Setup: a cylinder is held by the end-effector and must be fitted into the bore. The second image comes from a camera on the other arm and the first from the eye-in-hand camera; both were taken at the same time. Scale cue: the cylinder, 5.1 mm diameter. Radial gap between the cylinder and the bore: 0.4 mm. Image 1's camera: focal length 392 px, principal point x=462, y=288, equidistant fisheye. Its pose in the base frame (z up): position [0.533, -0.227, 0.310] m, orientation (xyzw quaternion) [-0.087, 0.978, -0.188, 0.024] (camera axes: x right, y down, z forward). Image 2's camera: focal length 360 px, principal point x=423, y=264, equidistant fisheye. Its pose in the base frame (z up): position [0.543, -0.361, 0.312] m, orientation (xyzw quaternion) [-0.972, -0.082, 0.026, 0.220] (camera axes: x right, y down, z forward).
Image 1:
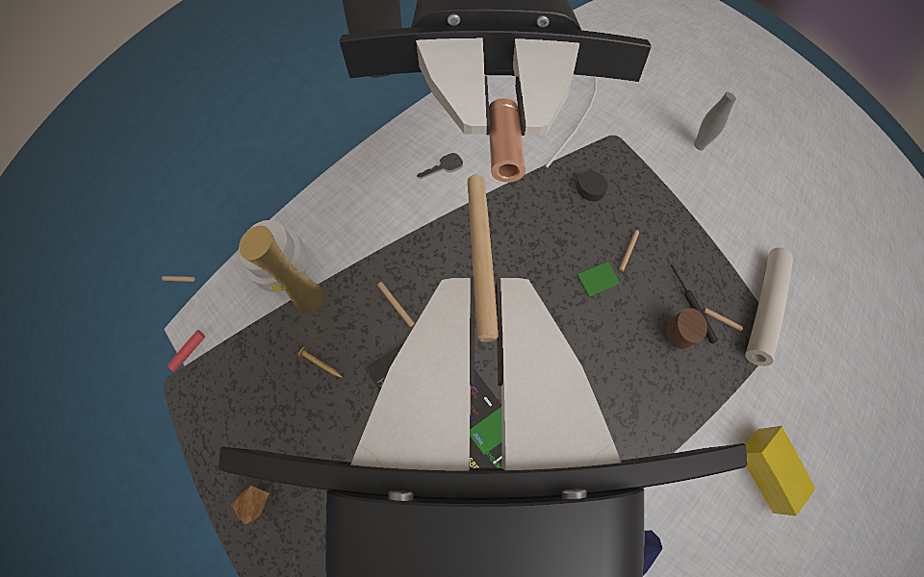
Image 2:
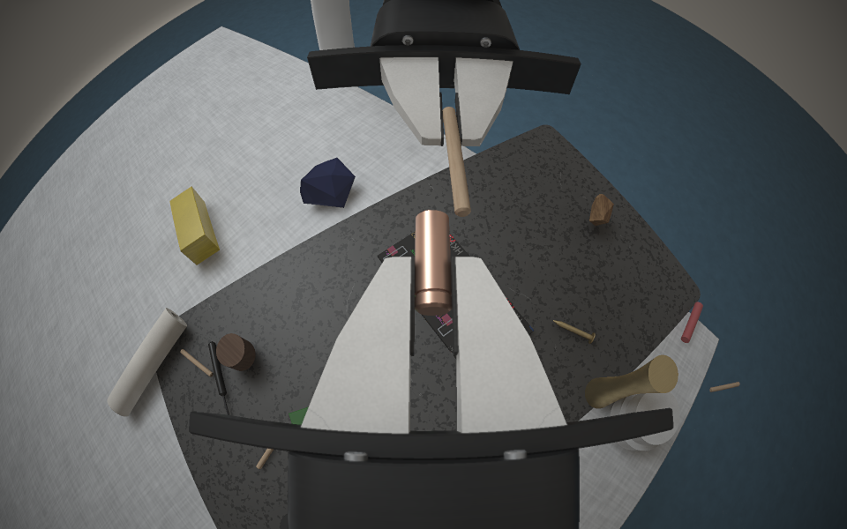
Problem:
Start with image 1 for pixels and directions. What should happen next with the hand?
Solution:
Swing the cylinder's back end 3 degrees to the left, pivoting on its tip. Move the cylinder 9.7 mm to the right. Then slide it straight in.
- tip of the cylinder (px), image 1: x=475, y=178
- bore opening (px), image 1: x=508, y=171
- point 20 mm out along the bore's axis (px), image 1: x=512, y=228
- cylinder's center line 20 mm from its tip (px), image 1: x=480, y=236
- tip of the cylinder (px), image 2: x=463, y=213
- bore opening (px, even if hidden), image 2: x=432, y=219
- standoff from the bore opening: 2.4 mm
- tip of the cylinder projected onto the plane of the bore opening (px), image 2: x=463, y=220
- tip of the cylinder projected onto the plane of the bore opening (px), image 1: x=475, y=172
